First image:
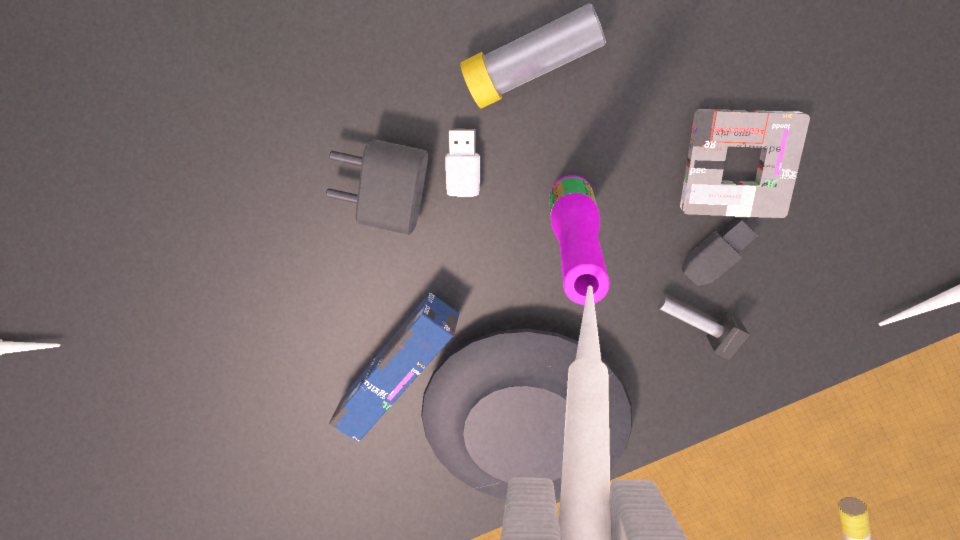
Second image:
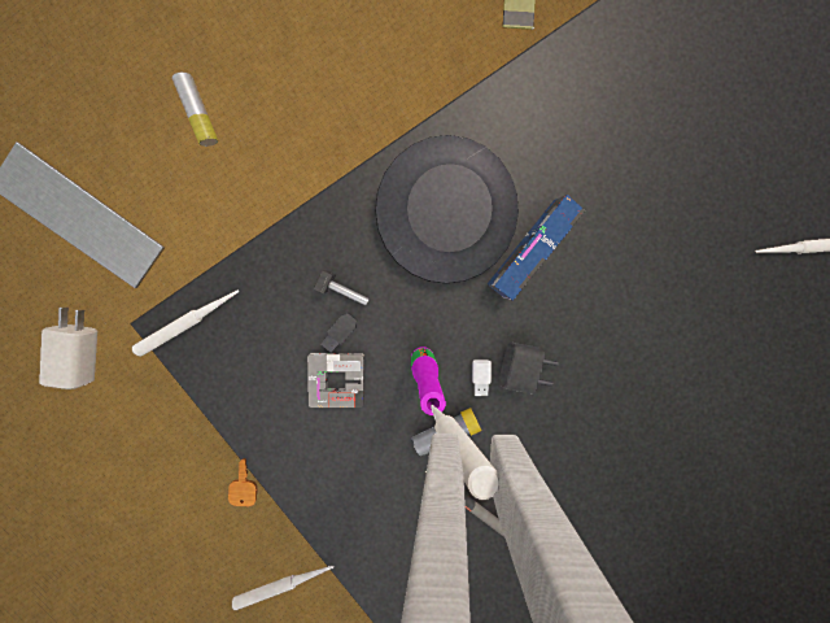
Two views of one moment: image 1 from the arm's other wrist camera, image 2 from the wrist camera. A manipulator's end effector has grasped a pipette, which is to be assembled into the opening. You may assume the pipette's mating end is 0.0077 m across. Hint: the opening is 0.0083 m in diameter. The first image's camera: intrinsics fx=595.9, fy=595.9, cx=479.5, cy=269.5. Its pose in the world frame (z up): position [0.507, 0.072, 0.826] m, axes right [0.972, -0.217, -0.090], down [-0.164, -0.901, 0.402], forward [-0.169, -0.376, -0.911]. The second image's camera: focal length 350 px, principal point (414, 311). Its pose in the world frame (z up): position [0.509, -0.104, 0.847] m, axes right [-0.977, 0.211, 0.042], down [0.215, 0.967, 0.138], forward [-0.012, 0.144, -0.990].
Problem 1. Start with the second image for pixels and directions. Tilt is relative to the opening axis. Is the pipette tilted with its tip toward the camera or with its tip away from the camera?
It's tilted 8° with its tip away from the camera.

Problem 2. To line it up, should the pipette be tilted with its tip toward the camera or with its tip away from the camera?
Tilt it 8° with its tip toward the camera.

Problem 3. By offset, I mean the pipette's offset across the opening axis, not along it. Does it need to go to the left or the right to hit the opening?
right

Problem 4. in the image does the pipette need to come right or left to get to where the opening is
right

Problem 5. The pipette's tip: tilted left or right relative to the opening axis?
Left

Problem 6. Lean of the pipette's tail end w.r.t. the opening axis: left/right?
Right
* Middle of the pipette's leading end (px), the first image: (590, 287)
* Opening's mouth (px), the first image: (586, 285)
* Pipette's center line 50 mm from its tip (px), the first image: (587, 394)
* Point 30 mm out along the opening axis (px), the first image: (593, 328)
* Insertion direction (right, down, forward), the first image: [0.09, -0.40, 0.91]
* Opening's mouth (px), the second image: (433, 404)
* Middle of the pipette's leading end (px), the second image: (431, 406)
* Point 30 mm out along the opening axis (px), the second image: (438, 426)
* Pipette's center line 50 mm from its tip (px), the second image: (449, 432)
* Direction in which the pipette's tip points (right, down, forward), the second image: [-0.12, 0.02, 0.99]
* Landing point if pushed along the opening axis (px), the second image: (431, 404)
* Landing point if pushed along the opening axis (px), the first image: (589, 284)

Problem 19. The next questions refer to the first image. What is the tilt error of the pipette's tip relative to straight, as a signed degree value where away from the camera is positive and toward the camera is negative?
-8°
